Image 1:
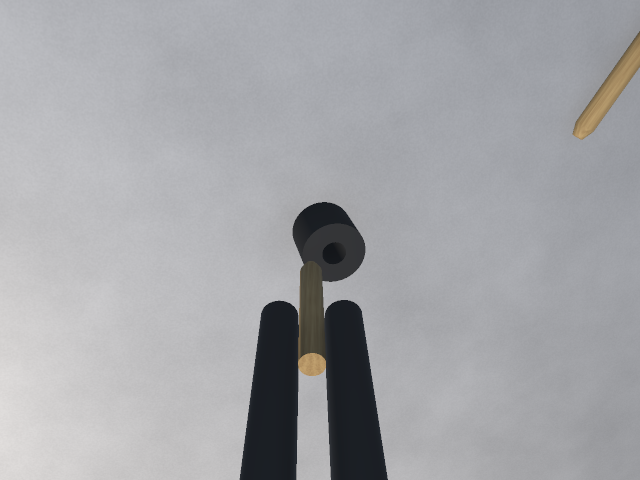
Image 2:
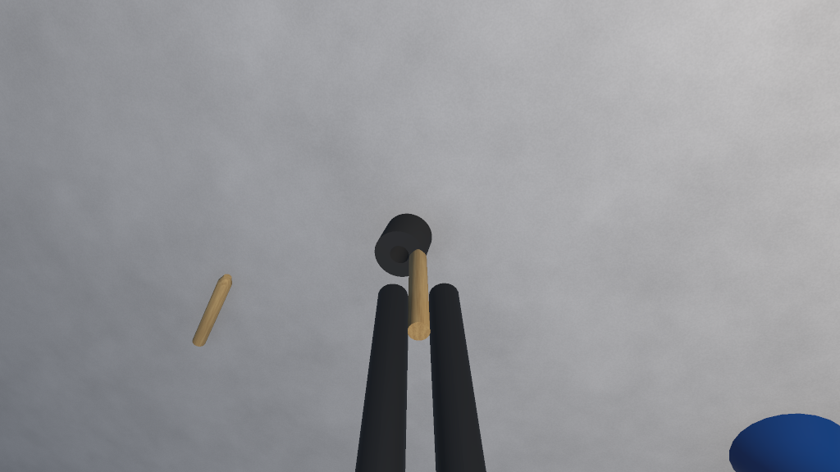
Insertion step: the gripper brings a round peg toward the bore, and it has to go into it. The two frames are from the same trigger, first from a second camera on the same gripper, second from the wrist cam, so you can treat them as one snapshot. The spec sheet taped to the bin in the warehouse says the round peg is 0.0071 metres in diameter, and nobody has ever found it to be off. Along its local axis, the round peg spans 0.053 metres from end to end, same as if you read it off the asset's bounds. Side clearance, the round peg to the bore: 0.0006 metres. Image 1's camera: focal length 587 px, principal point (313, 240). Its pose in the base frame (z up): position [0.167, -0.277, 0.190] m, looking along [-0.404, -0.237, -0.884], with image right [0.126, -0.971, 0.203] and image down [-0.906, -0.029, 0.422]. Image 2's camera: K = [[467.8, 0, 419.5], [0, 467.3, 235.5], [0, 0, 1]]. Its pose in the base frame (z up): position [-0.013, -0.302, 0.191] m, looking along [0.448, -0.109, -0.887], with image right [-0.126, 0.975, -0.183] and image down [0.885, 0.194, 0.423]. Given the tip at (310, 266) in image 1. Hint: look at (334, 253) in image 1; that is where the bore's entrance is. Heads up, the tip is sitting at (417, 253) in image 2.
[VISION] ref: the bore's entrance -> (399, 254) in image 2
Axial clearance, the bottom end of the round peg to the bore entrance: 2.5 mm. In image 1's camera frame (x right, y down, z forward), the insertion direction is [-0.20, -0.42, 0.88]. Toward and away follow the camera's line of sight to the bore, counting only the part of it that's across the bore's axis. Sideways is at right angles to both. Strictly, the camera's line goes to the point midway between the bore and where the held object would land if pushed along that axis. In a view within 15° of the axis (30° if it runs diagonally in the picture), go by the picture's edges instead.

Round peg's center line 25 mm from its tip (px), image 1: (311, 306)
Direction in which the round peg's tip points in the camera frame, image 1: [-0.01, -0.43, 0.90]
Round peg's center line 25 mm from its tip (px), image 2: (418, 285)
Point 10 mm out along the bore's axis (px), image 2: (393, 265)
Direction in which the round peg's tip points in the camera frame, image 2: [-0.01, -0.43, 0.90]
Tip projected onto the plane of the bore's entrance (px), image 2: (419, 250)
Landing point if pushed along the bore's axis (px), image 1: (309, 262)

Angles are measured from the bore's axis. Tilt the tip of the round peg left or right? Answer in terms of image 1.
Left

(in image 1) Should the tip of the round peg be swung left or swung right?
It should be swung left.

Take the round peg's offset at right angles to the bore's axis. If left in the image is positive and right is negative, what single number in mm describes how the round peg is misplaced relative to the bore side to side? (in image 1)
+9 mm

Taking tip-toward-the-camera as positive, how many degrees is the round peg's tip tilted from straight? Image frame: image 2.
-4 degrees

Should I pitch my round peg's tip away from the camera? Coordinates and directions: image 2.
No.
